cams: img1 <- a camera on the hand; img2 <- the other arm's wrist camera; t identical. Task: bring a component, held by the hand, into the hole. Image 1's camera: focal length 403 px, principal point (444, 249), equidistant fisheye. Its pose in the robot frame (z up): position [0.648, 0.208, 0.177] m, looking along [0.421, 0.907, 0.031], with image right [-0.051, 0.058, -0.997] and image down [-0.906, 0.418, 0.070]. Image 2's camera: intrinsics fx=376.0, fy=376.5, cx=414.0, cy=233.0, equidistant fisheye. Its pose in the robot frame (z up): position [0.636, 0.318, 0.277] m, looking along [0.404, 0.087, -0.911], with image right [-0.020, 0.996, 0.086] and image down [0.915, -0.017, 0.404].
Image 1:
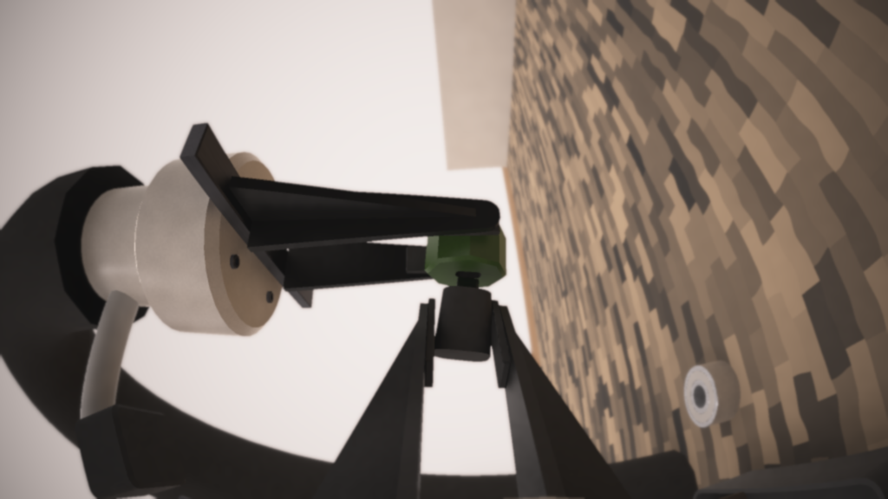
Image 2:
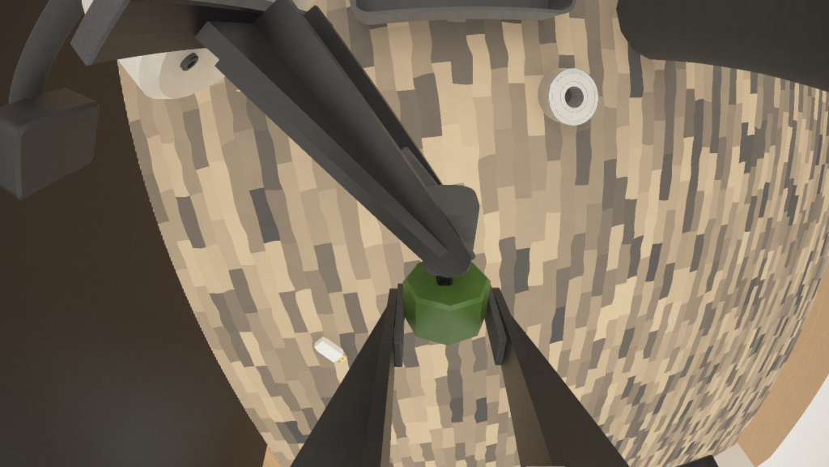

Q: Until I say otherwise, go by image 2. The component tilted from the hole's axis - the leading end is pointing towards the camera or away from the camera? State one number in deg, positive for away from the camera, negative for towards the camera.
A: 3
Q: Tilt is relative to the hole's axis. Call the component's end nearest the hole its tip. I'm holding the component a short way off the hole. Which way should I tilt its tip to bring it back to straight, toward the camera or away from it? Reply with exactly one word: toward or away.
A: toward
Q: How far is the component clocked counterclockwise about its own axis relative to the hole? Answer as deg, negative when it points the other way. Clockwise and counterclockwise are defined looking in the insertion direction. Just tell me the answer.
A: 0
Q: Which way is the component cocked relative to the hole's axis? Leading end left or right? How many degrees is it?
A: 0°
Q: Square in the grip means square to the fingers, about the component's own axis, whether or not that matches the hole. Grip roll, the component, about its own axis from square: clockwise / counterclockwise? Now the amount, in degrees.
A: 0°
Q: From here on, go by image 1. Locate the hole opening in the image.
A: (468, 274)
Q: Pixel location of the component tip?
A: (468, 279)
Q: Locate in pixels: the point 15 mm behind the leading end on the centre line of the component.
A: (464, 321)
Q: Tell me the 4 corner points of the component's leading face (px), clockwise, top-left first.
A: (457, 276), (479, 278), (478, 283), (456, 280)
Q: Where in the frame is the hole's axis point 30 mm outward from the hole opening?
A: (464, 360)
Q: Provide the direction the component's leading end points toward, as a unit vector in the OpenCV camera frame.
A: [0.11, -0.89, 0.45]
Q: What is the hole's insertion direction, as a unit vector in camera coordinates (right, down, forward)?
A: [0.06, -0.89, 0.45]
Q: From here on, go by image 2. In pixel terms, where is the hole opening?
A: (444, 277)
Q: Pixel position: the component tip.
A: (445, 272)
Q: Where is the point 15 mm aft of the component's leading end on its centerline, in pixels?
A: (447, 233)
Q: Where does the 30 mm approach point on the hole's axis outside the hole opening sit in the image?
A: (448, 191)
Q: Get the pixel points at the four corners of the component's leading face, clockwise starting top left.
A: (438, 265), (450, 265), (452, 280), (439, 280)
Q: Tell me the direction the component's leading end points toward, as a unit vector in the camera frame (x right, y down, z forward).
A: [0.01, 0.84, 0.54]
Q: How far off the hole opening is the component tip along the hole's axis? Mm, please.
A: 1.8 mm
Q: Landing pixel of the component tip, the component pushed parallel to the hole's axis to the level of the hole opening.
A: (444, 277)
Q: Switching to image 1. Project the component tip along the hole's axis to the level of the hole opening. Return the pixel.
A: (468, 275)
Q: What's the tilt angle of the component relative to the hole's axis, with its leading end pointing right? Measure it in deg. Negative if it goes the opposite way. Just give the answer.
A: 3
